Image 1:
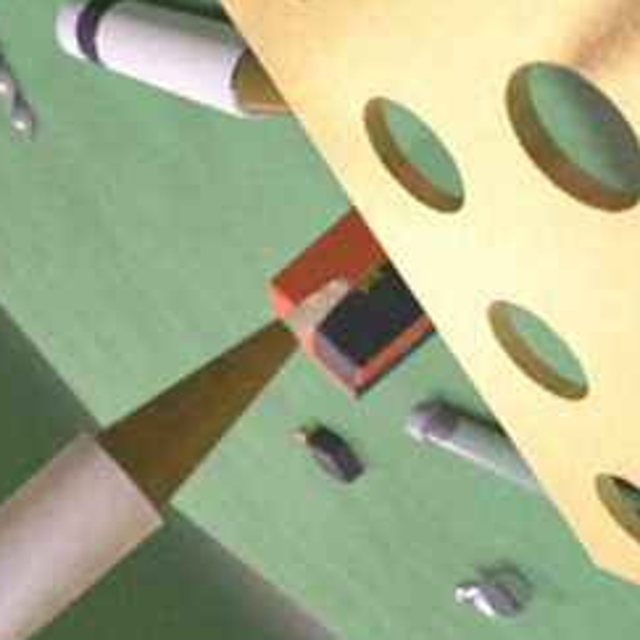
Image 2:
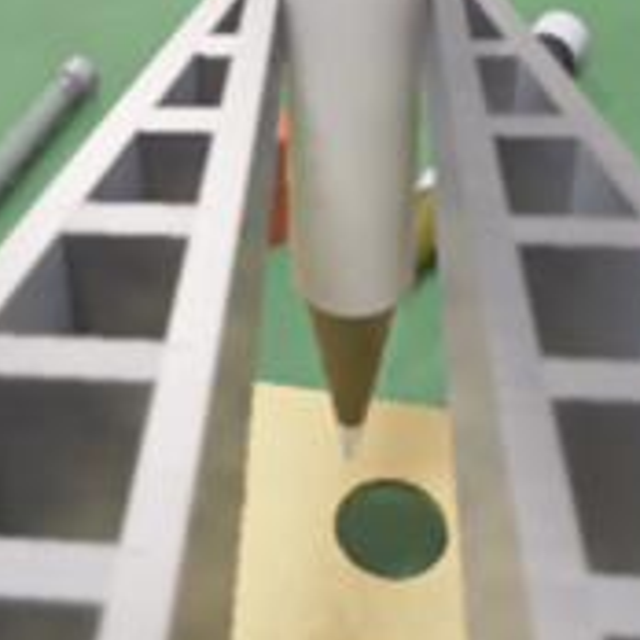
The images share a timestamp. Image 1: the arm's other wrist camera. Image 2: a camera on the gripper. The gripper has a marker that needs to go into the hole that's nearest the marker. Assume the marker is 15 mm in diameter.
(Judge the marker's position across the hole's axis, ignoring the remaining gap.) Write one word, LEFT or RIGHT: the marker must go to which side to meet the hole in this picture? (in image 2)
RIGHT
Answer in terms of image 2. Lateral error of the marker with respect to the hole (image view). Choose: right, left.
Left
